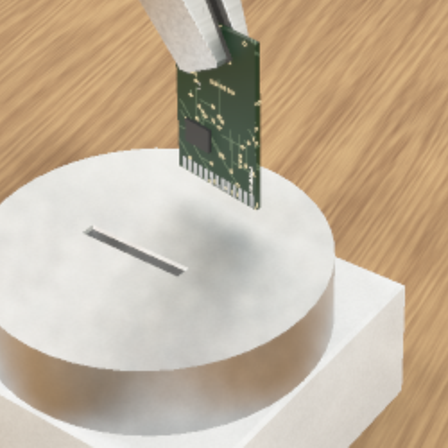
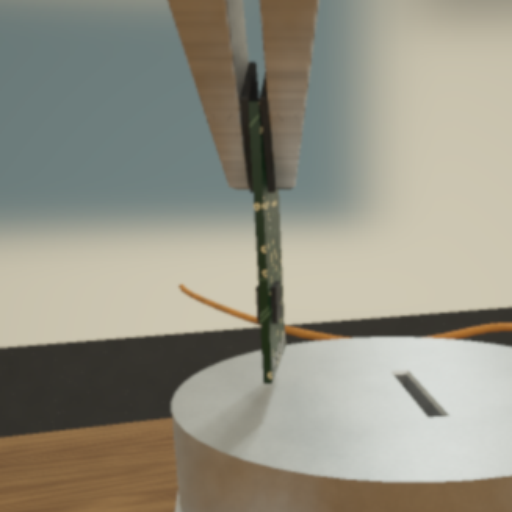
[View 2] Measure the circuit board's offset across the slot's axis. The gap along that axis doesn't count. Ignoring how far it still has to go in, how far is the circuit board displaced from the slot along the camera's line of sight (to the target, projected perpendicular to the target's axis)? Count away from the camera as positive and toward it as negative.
+1 mm
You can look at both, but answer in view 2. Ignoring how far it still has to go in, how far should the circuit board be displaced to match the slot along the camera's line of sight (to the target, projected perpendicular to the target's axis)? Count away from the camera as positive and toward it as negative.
-1 mm
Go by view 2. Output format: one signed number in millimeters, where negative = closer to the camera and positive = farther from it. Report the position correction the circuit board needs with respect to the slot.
-1
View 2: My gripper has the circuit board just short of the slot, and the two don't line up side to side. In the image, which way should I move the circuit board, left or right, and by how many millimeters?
Right, 28 mm
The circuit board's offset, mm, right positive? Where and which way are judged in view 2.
-28 mm
